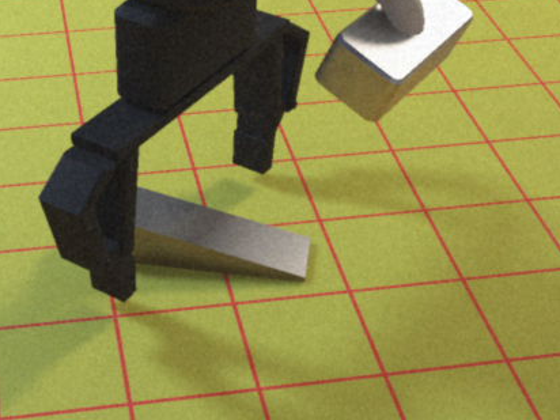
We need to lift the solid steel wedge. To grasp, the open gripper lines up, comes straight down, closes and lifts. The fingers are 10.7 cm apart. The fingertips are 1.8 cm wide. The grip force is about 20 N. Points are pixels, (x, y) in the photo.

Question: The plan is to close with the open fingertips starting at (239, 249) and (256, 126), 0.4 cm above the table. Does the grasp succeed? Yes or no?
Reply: No
